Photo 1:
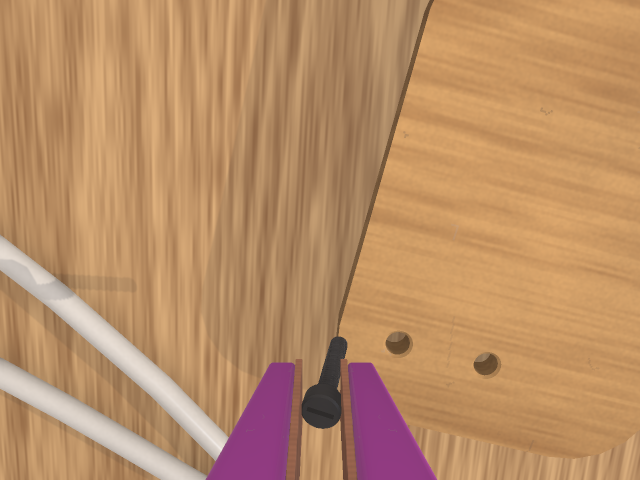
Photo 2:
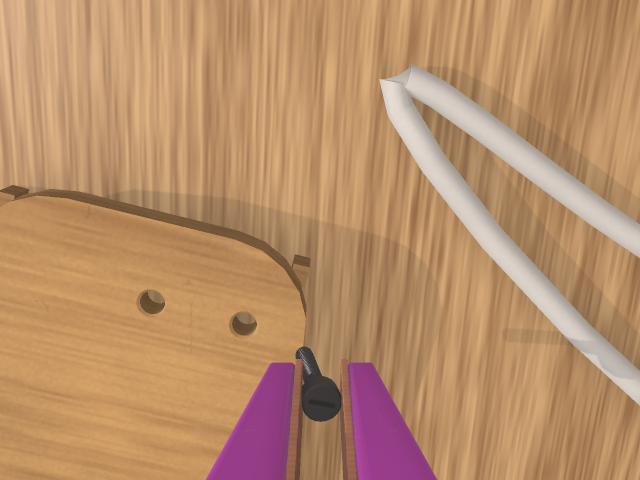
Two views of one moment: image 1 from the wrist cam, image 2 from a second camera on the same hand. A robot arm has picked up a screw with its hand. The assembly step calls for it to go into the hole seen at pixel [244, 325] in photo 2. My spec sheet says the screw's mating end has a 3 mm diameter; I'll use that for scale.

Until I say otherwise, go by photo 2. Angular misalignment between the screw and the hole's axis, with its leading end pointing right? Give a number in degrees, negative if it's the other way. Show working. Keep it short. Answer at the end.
Leading end at [303, 354]
10 mm back along its center line: [312, 378]
If it were straight, that would be at [302, 384]
The difference has a component of 9.4 px right
At about 6.56 px/mm, that's 9.4 / 6.56 = 1.4 mm
Its tail end leans asin(1.4 / 10) = 8° that way, so its leading end points left
Answer: -8
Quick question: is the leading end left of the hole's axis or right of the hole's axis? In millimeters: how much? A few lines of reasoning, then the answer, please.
Leading end at [303, 354], hole at [244, 325]
Gap along the axis ≈ 5.6 mm
Pushed straight in, it lands at [304, 340]
Its miss has a component of 62.1 px right
Scale that way ≈ 5.72 px/mm
Offset = 62.1 / 5.72 = 10.9 mm
Answer: right, 10.9 mm
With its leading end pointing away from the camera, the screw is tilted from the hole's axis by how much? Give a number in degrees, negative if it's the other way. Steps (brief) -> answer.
Leading end at [303, 354]
10 mm back along its center line: [312, 378]
If it were straight, that would be at [302, 384]
The difference has a component of 7.0 px toward the camera
At about 5.95 px/mm, that's 7.0 / 5.95 = 1.2 mm
Its tail end leans asin(1.2 / 10) = 7° that way, so its leading end points away from the camera
Answer: 7
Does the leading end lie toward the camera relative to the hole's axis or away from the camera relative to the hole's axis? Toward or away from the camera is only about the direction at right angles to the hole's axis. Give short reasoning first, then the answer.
Photo 2: leading end at [303, 354], hole at [244, 325]
Photo 1: leading end at [339, 343], hole at [398, 344]
Let g be the gap along the axis, d the offset away from photo 2's camera, and s the offset to the right in photo 2
s ≈ 10.9 mm
In photo 2 it looks 2.1 mm out along the axis: 0.41 g + 0.9 d - 0.1 s = 2.1
In photo 1 it looks -2.5 mm out along the axis: 0.44 g - 0.81 d - 0.38 s = -2.5
Solving: g = 5.6 mm, d = 1.0 mm
Answer: away
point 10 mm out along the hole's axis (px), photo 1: [405, 371]
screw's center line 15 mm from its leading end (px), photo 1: [324, 396]
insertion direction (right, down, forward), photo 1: [0.00, -0.27, 0.96]
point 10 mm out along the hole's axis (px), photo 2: [236, 350]
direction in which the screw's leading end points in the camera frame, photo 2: [-0.16, -0.17, 0.97]
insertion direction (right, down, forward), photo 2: [0.00, -0.27, 0.96]
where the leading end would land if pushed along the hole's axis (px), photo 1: [338, 329]
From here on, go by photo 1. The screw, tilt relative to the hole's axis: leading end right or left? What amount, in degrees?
right, 10°
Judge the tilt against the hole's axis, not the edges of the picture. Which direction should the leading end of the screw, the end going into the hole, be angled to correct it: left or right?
left
